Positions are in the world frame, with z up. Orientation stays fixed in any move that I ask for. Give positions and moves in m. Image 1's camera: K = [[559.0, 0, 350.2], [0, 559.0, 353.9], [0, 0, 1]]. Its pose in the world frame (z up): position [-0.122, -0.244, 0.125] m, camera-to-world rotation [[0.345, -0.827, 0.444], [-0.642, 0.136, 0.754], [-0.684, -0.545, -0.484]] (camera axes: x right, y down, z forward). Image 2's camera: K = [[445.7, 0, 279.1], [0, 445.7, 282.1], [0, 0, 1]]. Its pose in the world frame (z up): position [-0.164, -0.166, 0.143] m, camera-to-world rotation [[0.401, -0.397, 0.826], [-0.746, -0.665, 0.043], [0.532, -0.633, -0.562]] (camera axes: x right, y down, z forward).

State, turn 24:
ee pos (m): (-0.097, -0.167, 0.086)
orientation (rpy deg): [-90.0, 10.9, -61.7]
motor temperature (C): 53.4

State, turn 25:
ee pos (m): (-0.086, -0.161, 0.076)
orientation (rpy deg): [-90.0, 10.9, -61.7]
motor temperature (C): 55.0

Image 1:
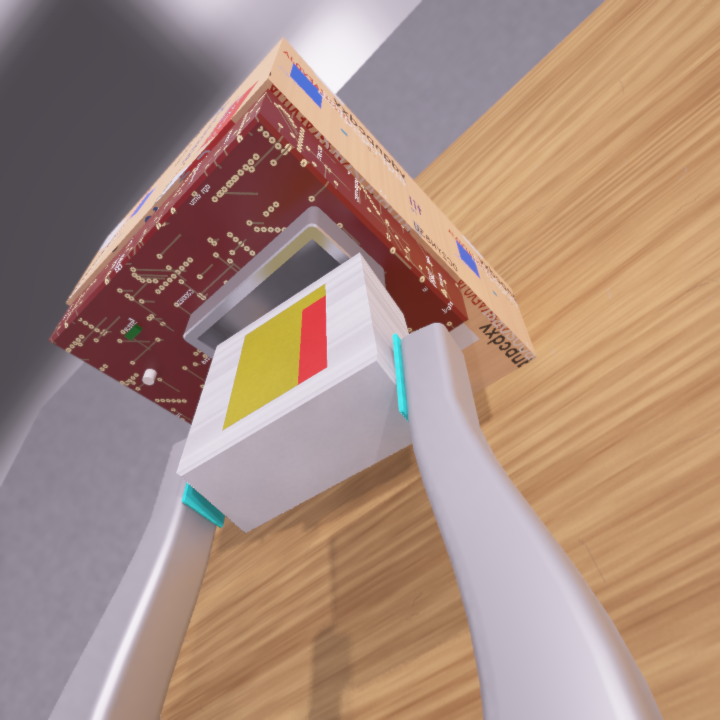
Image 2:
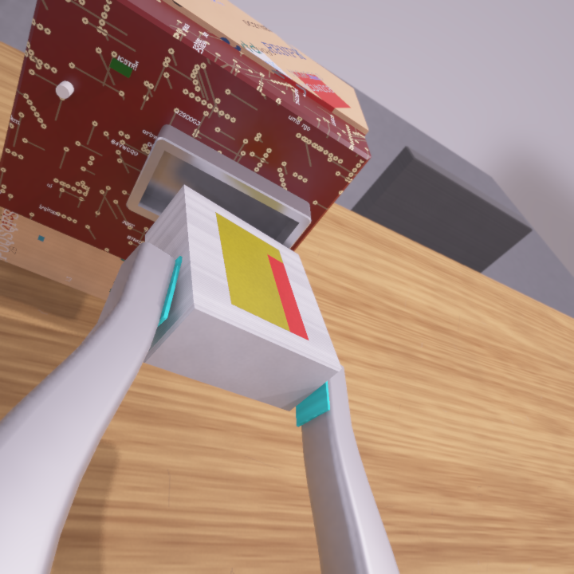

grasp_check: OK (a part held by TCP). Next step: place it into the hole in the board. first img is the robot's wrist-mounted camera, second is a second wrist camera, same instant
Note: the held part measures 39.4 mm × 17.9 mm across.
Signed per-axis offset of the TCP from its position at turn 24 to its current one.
(0.011, 0.006, -0.010)
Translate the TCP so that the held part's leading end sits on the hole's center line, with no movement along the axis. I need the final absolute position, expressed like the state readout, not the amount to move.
(-0.088, -0.157, 0.081)
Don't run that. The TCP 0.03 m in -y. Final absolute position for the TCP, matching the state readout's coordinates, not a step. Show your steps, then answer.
Now at (-0.086, -0.161, 0.076)
Move by (0.000, -0.030, 0.000)
x: -0.086 + 0.000 = -0.086
y: -0.161 - 0.030 = -0.191
z: 0.076 + 0.000 = 0.076
Answer: (-0.086, -0.191, 0.076)
